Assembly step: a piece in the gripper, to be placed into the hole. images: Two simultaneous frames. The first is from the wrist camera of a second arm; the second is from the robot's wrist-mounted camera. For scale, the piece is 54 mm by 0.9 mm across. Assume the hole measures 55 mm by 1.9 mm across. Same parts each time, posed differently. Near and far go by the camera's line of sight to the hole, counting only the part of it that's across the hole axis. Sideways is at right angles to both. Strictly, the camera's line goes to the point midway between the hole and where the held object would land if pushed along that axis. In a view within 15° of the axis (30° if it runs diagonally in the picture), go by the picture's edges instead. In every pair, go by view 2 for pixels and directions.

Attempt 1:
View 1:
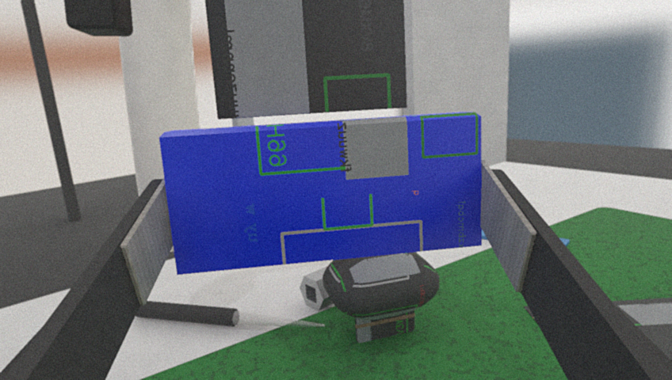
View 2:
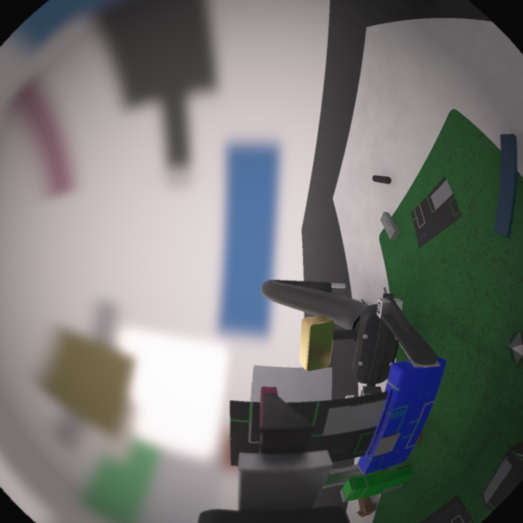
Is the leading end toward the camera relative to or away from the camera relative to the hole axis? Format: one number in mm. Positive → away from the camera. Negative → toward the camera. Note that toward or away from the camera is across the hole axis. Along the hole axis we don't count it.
0.0
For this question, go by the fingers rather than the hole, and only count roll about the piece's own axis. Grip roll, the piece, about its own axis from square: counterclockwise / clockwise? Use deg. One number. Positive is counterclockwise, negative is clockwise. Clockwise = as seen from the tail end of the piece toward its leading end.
0
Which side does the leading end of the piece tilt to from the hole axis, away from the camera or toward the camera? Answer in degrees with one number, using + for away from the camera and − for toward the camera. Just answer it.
0
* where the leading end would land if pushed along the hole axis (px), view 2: (379, 426)
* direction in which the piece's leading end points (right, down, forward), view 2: [1.00, 0.05, 0.00]

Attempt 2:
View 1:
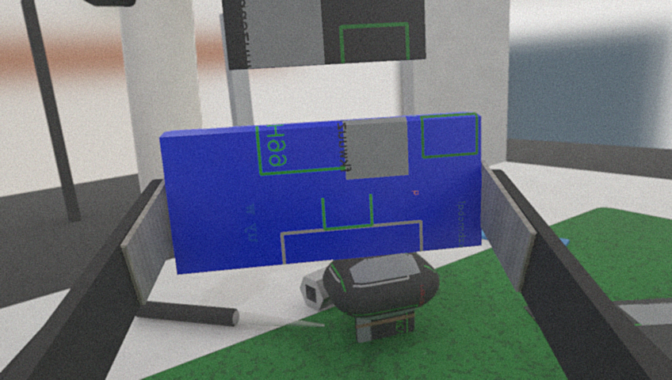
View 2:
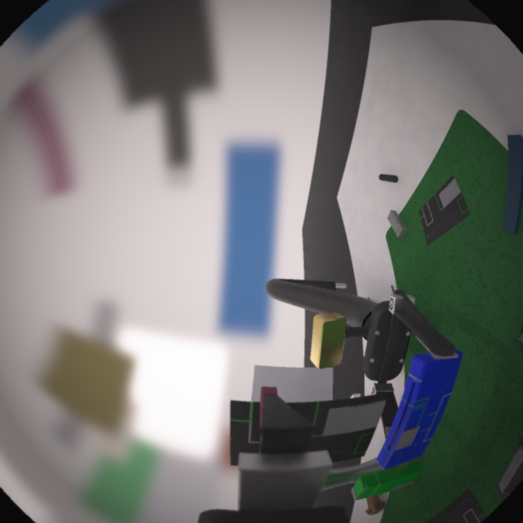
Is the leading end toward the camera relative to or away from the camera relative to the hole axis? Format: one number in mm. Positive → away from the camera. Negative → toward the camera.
+6.1
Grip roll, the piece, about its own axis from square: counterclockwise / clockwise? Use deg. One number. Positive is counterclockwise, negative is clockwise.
0
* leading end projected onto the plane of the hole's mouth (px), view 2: (395, 422)
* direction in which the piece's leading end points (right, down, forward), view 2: [1.00, 0.06, 0.00]

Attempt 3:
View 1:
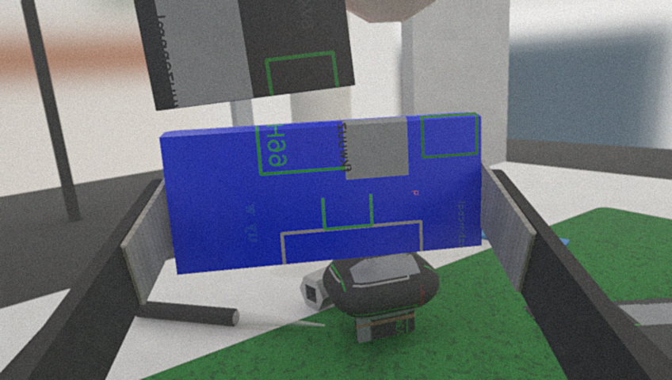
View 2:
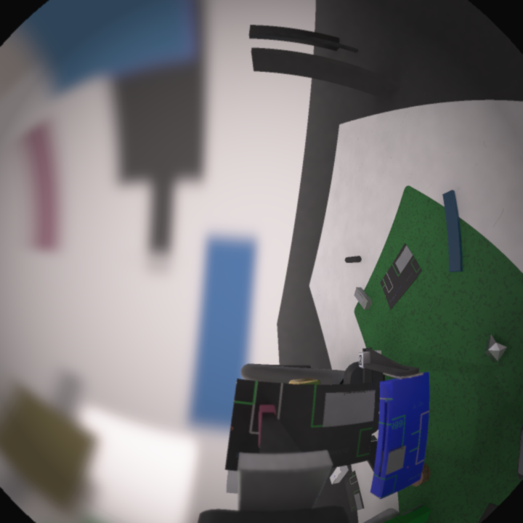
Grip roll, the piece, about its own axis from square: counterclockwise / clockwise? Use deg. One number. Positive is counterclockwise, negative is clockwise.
+28
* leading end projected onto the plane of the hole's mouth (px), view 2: (381, 420)
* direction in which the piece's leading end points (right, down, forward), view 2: [0.98, 0.17, 0.07]

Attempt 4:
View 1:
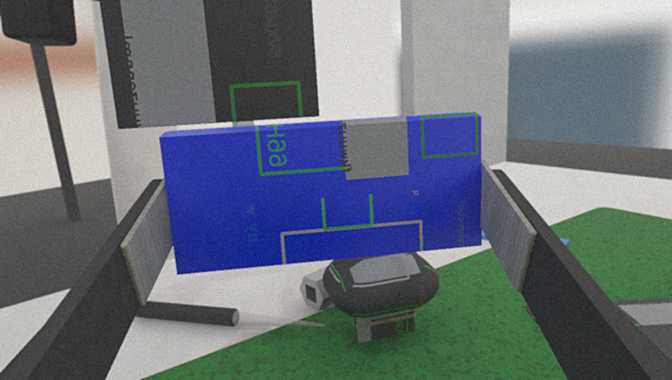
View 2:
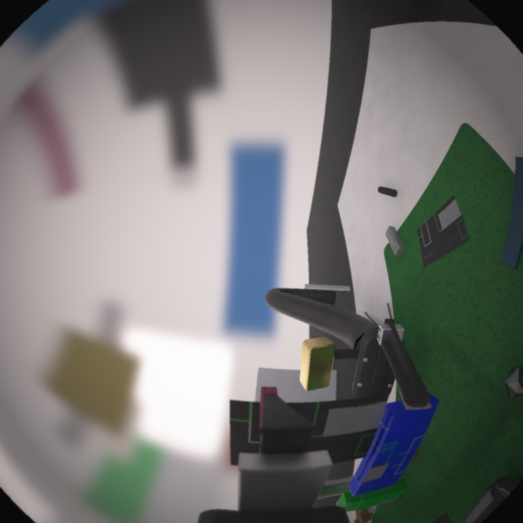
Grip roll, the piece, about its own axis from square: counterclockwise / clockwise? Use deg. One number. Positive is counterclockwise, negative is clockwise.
0
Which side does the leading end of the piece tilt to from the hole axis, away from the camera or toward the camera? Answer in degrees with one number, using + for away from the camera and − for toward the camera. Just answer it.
0
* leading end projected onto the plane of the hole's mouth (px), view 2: (379, 428)
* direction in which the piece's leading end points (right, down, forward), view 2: [1.00, 0.05, -0.03]
